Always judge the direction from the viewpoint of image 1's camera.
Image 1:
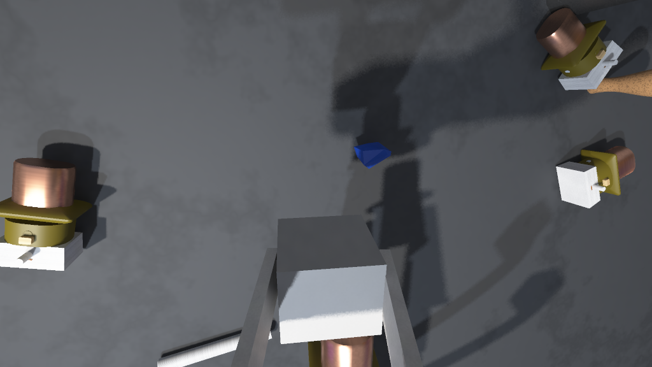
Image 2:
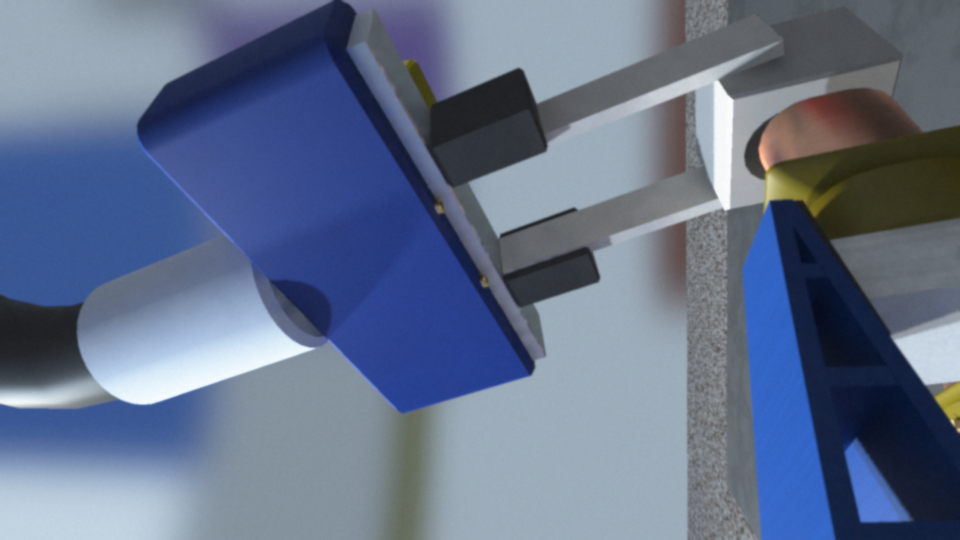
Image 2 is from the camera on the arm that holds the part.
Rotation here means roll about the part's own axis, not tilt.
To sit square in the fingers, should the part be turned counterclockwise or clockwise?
counterclockwise
